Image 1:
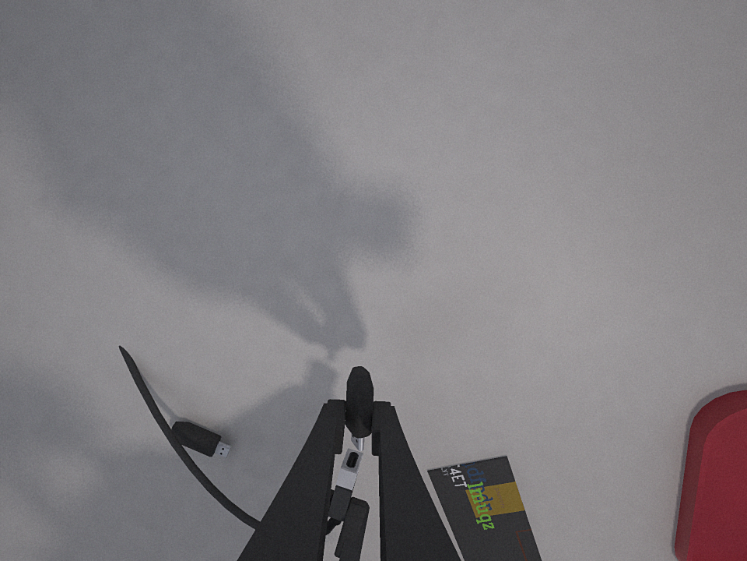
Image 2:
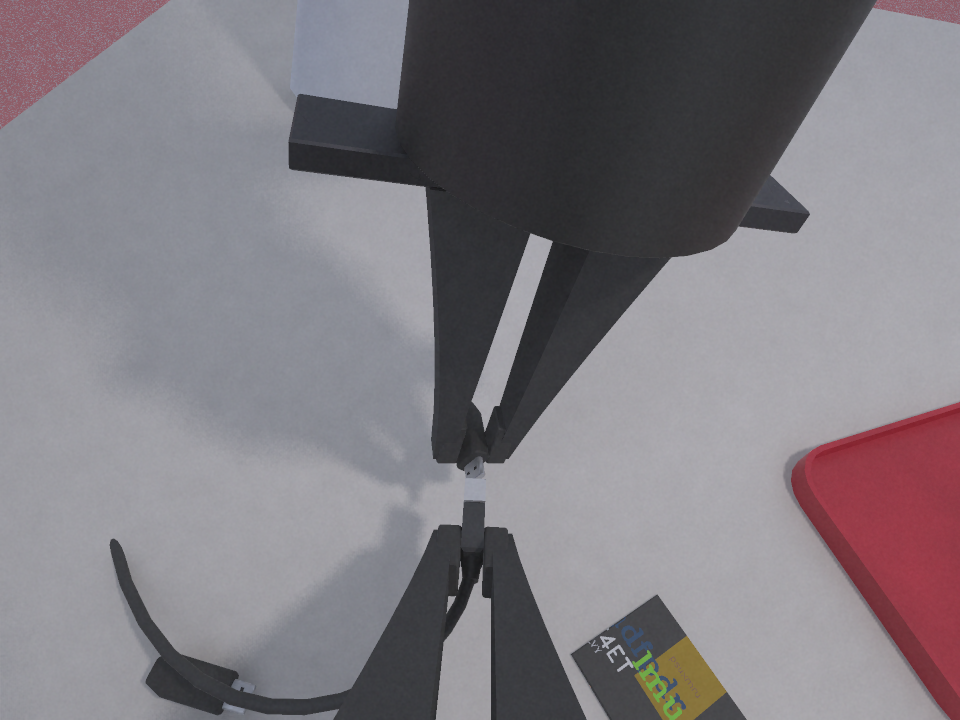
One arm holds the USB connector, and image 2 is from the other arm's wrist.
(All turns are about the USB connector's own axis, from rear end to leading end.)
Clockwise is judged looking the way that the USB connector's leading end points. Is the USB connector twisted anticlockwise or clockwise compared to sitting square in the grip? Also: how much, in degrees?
27.6° anticlockwise
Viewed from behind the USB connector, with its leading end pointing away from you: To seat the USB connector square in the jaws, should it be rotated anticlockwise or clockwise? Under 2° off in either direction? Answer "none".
Clockwise
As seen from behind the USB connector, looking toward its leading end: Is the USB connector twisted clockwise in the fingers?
No
